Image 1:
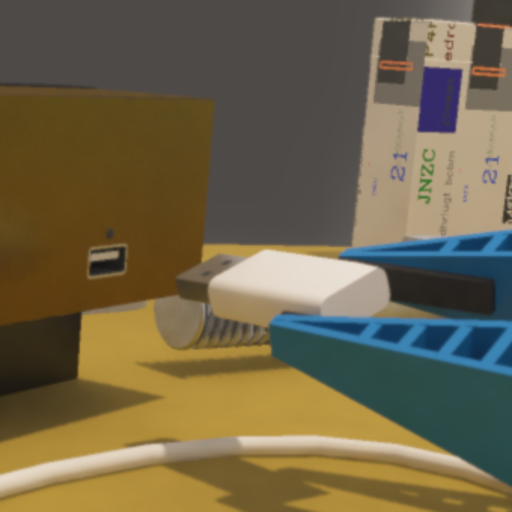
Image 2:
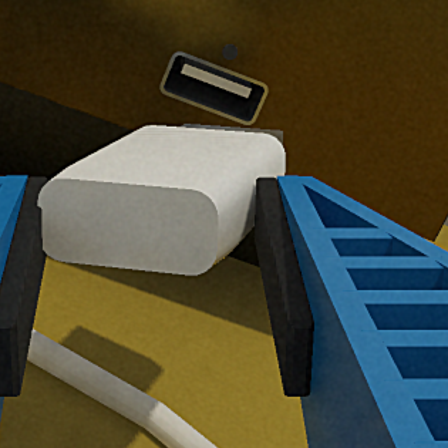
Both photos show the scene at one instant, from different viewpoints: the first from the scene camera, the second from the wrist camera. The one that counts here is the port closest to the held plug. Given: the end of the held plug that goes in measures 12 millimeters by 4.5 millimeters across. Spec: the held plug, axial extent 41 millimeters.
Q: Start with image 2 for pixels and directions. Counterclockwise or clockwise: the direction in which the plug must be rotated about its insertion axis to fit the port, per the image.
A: clockwise

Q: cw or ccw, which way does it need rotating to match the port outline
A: cw

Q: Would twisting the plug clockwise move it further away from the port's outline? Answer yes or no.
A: No

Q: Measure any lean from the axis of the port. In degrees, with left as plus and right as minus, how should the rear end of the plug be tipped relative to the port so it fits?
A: -15°

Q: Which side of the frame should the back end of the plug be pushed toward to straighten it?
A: Right

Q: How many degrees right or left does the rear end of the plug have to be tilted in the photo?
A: 15° right.

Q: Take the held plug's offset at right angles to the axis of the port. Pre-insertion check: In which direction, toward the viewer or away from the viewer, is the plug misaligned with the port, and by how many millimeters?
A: Away from the viewer, 1 mm

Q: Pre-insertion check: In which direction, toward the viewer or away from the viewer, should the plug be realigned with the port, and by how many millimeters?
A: Toward the viewer, 1 mm

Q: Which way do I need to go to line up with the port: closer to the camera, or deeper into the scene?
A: Closer to the camera.

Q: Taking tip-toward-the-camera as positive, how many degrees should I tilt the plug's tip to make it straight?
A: 12 degrees

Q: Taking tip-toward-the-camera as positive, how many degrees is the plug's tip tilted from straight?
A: -12 degrees

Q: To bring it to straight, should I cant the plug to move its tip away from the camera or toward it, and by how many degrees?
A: Tip toward the camera, 12°

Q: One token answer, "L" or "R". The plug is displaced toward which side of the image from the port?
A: R
